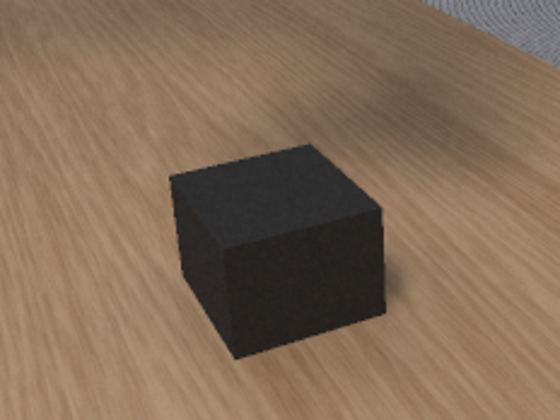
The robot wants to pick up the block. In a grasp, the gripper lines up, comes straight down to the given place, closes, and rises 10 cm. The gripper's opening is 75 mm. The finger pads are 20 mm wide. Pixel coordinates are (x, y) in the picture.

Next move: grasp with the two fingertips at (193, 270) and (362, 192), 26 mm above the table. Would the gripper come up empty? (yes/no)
no
